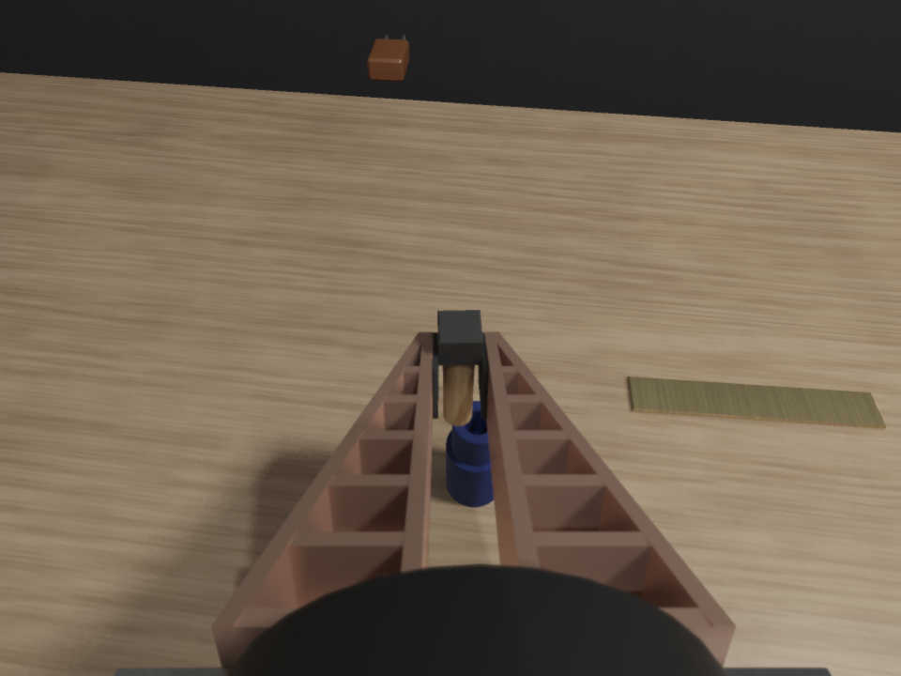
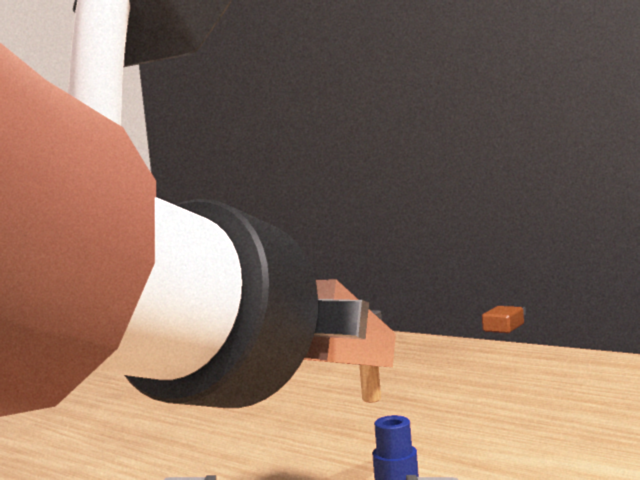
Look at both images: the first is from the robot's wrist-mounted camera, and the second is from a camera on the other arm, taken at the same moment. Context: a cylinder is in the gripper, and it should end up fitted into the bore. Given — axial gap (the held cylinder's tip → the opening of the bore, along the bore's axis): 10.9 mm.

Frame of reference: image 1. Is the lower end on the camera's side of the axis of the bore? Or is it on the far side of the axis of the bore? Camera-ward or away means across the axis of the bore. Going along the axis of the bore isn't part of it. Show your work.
Image 1: lower end at (457, 415), bore at (477, 421)
Image 2: lower end at (371, 400), bore at (392, 421)
Let g be the gap along the axis, d the offset away from image 1's camera, and s the offset to the right in image 1
s ≈ -6.3 mm
In image 1 it looks 1.2 mm out along the axis: 0.55 g + 0.84 d + 0.02 s = 1.2
In image 2 it looks 9.7 mm out along the axis: 0.94 g + 0.3 d - 0.18 s = 9.7
Solving: g = 10.9 mm, d = -5.5 mm
Final answer: Camera's side
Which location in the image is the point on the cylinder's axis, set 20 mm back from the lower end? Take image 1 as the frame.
(458, 374)
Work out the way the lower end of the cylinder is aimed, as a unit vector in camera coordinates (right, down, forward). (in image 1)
[0.00, 0.65, 0.76]
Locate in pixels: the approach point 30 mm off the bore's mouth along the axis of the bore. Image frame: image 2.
(386, 356)
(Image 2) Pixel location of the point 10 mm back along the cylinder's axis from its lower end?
(370, 378)
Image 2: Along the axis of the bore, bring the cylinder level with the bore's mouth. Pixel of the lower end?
(373, 423)
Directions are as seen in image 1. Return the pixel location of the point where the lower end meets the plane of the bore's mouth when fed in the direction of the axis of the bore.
(457, 434)
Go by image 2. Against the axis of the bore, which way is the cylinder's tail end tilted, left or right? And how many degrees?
0 degrees
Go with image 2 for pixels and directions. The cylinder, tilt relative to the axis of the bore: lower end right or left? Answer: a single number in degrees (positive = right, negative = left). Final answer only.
0
